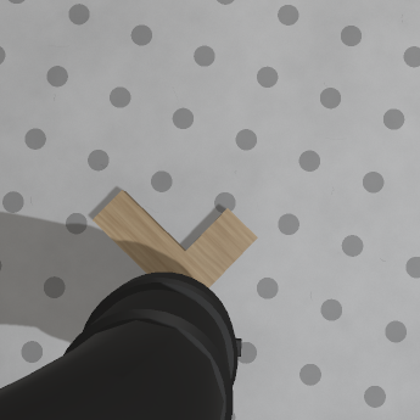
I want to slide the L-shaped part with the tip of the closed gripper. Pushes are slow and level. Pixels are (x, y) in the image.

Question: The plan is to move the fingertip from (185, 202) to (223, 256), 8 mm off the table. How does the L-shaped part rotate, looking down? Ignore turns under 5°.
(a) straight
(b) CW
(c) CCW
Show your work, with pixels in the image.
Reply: In the image, it goes mostly down.
The center of mass is at (176, 248).
The push's line passes right of the center of mass.
Pushing down, right of the center of mass, turns it clockwise.
Answer: b
